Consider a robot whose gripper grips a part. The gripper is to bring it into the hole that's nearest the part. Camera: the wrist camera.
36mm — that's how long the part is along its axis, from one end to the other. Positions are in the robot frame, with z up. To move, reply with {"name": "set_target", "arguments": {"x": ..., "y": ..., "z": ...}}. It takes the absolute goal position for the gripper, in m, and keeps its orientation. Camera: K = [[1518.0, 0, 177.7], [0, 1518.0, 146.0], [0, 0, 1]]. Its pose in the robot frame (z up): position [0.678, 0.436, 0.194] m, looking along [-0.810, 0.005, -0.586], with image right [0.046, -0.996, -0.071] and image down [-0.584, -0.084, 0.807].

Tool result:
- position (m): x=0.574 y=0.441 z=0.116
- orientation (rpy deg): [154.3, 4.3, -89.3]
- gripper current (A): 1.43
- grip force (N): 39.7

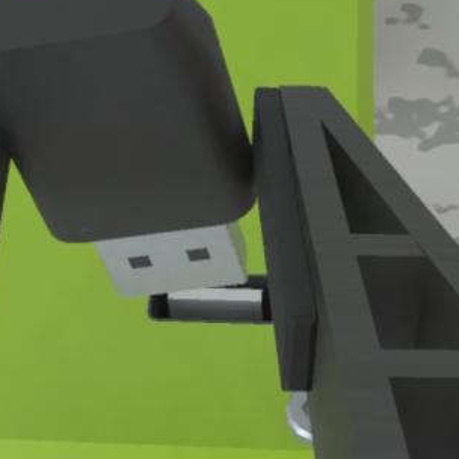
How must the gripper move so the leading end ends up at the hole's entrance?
{"name": "set_target", "arguments": {"x": 0.559, "y": 0.438, "z": 0.110}}
